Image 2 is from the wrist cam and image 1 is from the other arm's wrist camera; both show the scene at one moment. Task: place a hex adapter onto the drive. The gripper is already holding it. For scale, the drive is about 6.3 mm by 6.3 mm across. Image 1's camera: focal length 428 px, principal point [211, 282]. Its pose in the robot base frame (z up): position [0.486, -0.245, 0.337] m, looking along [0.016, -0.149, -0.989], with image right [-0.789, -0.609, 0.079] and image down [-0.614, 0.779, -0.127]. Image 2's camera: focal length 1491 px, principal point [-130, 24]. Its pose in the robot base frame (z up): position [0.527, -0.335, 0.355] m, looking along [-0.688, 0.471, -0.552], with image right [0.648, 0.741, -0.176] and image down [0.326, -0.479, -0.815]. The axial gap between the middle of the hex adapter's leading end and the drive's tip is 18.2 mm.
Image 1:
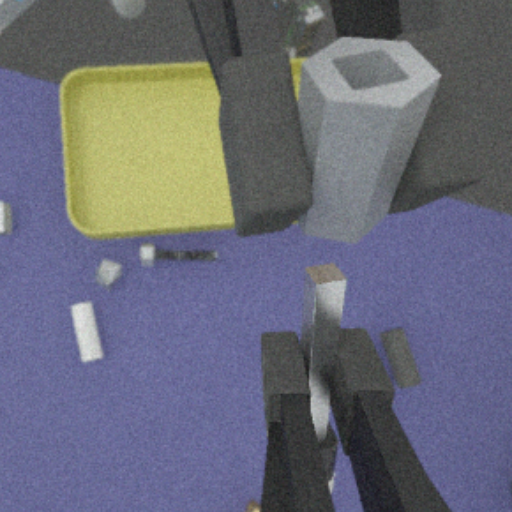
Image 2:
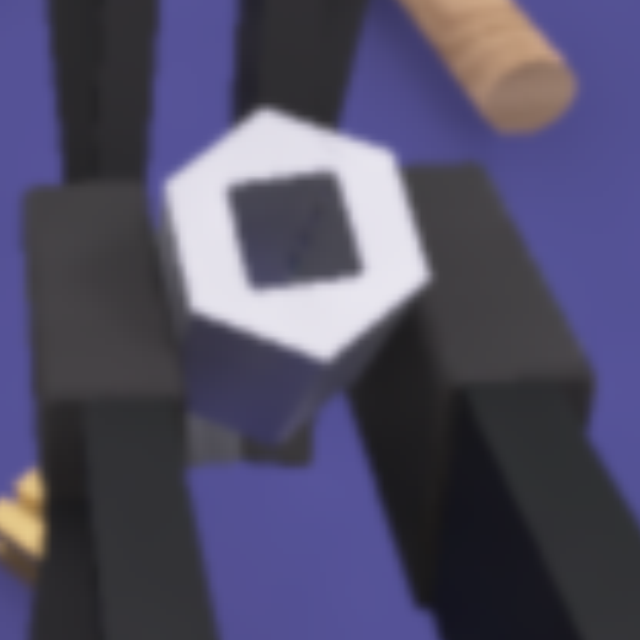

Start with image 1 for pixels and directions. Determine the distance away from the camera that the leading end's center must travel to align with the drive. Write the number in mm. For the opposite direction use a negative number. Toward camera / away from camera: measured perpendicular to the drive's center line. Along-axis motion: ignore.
9
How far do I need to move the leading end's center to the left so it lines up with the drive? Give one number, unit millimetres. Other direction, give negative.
1
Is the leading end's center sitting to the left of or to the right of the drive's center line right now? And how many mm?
right, 1 mm
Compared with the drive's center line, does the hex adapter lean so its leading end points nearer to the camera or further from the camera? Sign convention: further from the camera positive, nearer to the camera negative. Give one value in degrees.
21.2
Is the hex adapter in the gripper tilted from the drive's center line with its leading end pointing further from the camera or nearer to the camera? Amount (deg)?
further, 21.2°
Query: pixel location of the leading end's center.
[335, 208]
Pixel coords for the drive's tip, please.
[325, 273]
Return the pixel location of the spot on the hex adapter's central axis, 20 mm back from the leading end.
[364, 90]
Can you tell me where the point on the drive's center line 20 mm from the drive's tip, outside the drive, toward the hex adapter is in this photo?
[334, 176]
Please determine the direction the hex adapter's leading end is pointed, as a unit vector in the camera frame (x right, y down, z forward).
[0.07, 0.56, 0.83]
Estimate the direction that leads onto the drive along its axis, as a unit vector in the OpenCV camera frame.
[0.07, 0.83, 0.56]
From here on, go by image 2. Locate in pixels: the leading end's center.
[248, 339]
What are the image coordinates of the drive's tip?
[197, 426]
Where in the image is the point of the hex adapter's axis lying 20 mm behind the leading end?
[287, 244]
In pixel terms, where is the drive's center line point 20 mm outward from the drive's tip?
[219, 473]
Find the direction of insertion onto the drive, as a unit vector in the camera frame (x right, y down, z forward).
[0.14, 0.10, 0.98]
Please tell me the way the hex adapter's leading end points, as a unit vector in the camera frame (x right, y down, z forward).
[0.11, 0.47, 0.88]
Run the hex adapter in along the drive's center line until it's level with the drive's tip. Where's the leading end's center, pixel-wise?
[224, 316]
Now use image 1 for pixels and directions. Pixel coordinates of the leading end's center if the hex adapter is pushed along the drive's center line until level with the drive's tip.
[325, 301]
